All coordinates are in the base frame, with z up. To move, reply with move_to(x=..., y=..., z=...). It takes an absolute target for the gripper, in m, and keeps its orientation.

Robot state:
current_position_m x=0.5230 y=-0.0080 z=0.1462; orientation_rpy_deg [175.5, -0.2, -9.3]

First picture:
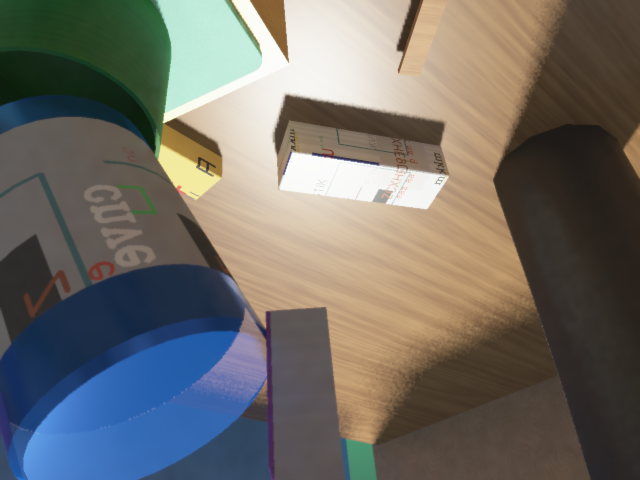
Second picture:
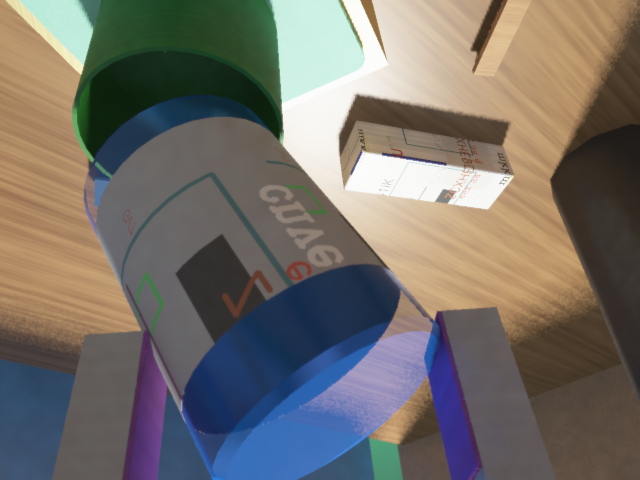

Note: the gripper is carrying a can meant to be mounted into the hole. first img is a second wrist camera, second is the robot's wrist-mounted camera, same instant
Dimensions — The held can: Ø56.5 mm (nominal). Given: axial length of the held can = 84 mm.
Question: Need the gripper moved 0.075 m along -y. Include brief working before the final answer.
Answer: Now at x=0.5230 y=-0.0080 z=0.1462
Move by x=0.0000 y=-0.0750 z=0.0000
x: 0.5230 + 0.0000 = 0.5230
y: -0.0080 - 0.0750 = -0.0830
z: 0.1462 + 0.0000 = 0.1462
So: move_to(x=0.5230, y=-0.0830, z=0.1462)
